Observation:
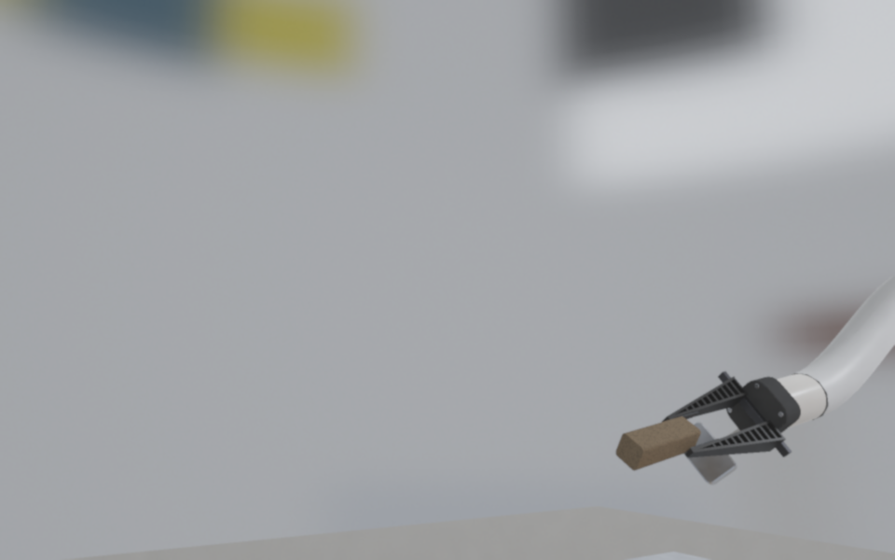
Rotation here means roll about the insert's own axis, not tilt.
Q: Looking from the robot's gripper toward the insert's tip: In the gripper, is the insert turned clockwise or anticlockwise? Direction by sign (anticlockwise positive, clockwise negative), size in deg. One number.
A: -20
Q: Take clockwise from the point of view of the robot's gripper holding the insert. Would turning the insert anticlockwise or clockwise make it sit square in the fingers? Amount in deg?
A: Anticlockwise, 20°
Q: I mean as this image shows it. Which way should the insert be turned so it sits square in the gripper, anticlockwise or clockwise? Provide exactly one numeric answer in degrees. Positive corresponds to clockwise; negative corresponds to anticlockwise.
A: 20
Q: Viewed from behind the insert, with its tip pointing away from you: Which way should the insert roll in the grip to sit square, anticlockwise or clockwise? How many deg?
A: Anticlockwise, 20°
